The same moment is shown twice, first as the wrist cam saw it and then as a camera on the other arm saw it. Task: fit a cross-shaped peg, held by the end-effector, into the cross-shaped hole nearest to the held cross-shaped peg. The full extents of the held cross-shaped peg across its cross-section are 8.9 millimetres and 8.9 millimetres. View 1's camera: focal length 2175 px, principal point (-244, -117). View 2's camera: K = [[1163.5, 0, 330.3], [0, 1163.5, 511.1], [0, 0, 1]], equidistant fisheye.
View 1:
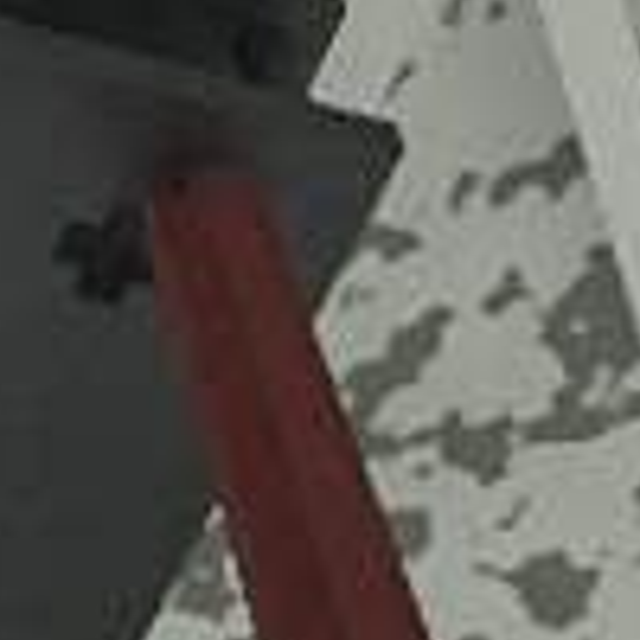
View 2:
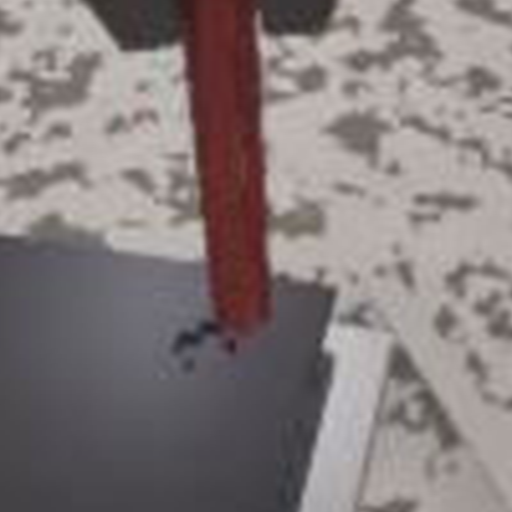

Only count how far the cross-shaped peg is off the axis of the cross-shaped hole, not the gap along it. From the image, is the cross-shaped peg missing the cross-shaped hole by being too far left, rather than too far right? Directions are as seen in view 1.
No

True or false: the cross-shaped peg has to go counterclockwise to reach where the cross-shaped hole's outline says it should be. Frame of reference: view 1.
False.

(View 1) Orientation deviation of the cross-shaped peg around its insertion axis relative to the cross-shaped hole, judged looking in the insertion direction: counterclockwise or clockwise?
counterclockwise

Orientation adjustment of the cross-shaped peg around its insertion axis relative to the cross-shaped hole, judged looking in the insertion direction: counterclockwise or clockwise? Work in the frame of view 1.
clockwise

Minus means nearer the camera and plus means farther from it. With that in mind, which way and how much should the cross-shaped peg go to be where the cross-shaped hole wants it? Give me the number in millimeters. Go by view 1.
+3.0 mm

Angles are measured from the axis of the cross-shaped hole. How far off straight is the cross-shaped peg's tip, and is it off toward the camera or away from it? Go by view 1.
2°, away from the camera

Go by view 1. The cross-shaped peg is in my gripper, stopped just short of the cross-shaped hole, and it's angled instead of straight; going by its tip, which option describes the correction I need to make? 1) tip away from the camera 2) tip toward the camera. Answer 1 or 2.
2

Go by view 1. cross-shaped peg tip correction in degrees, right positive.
2

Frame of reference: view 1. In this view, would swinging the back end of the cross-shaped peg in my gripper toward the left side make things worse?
No
